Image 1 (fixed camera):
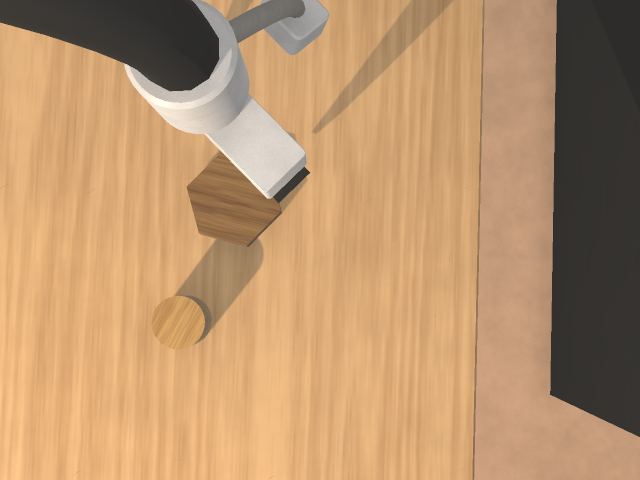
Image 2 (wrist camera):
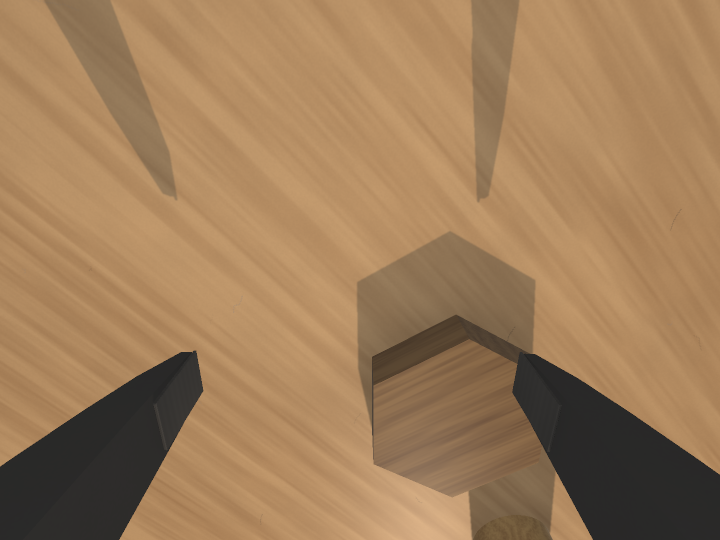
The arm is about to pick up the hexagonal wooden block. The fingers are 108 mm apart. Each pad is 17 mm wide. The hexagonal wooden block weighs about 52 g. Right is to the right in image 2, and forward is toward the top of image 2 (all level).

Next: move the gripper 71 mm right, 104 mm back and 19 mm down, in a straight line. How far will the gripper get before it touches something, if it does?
All the way

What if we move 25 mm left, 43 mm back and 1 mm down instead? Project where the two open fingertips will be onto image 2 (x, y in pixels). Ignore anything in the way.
(155, 462) and (434, 463)
